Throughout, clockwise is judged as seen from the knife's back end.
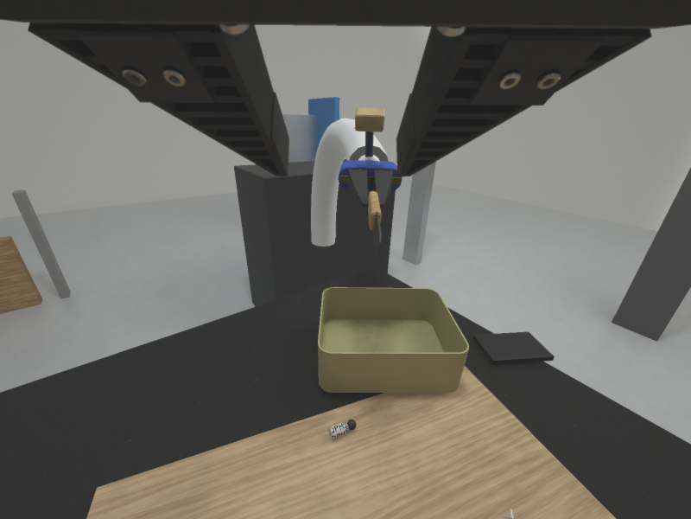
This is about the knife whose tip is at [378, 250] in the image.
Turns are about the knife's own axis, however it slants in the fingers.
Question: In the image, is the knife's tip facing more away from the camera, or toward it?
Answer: Toward
